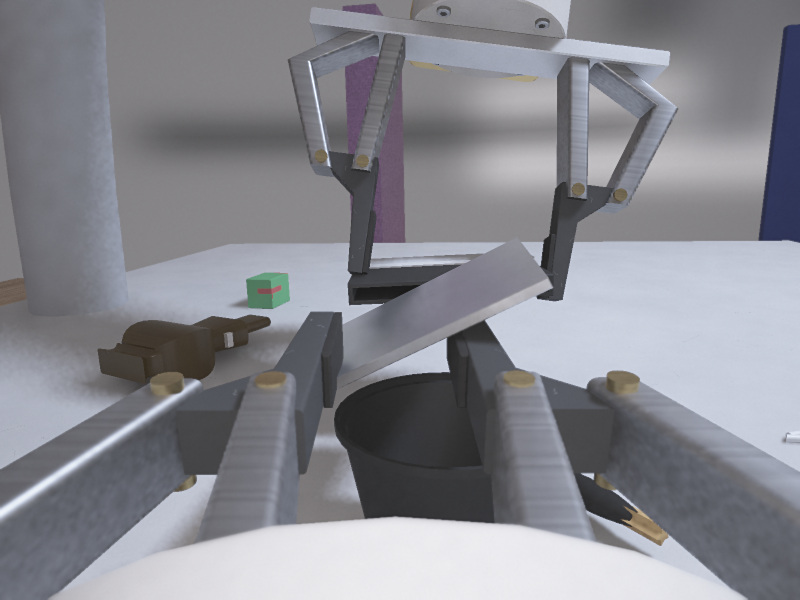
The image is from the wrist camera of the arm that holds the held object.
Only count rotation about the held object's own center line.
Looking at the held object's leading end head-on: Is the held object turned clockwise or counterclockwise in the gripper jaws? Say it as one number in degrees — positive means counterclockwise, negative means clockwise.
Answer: -28

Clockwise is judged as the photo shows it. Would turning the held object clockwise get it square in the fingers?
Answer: yes
